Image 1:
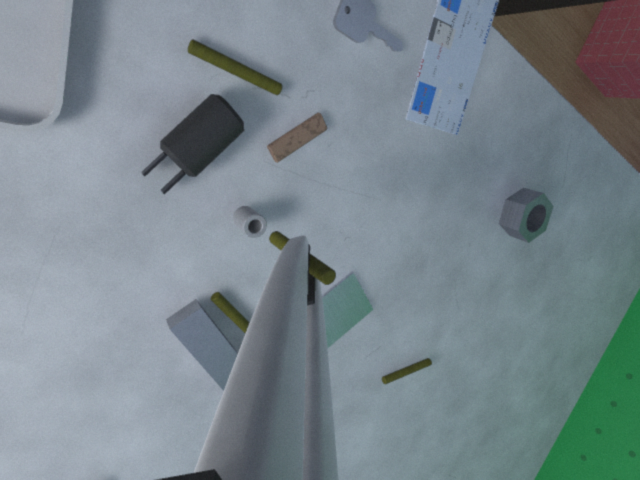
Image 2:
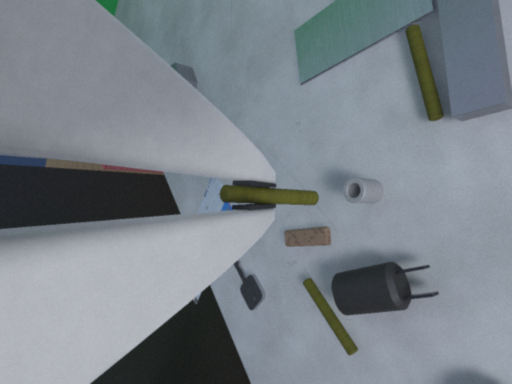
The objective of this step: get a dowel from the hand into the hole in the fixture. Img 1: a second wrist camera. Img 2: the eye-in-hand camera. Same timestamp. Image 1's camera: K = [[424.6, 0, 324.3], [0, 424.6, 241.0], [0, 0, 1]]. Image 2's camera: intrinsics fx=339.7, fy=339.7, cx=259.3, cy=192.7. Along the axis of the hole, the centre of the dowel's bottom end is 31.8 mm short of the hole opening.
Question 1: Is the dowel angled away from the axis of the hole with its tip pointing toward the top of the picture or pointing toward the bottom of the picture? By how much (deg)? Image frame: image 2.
1 degree down
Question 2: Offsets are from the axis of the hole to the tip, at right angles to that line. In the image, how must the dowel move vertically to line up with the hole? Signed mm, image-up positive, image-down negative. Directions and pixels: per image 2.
+4.7 mm
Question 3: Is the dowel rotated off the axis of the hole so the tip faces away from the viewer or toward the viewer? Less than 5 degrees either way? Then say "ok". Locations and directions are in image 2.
ok
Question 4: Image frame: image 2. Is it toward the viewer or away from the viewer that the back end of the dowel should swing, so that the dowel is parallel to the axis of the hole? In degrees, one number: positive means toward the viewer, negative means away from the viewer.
+2
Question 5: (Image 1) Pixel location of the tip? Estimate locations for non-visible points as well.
(275, 237)
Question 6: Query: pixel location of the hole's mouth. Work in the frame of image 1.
(255, 226)
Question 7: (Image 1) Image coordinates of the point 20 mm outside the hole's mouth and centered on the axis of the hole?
(268, 237)
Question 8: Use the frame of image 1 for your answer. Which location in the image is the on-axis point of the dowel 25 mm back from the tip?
(298, 254)
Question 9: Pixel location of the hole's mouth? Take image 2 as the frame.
(353, 190)
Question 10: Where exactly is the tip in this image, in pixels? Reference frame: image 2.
(314, 198)
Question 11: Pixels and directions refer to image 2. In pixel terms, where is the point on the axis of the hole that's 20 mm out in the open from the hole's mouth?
(330, 189)
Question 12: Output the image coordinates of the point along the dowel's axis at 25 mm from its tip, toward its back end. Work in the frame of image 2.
(274, 196)
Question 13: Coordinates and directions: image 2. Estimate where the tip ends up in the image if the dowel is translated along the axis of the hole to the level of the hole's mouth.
(352, 199)
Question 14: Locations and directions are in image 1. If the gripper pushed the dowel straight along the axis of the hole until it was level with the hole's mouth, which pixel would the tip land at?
(252, 219)
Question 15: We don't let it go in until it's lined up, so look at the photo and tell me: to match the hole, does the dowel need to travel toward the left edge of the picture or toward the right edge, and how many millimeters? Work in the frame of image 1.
Toward the right edge, 1.3 mm
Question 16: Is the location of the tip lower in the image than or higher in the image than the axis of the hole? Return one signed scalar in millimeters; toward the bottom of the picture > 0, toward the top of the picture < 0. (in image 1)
-4.5
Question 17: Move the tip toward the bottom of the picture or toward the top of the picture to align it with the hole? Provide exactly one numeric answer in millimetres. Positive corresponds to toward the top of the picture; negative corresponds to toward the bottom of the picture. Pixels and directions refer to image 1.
-4.5
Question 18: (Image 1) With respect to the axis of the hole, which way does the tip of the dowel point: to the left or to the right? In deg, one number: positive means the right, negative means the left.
-2
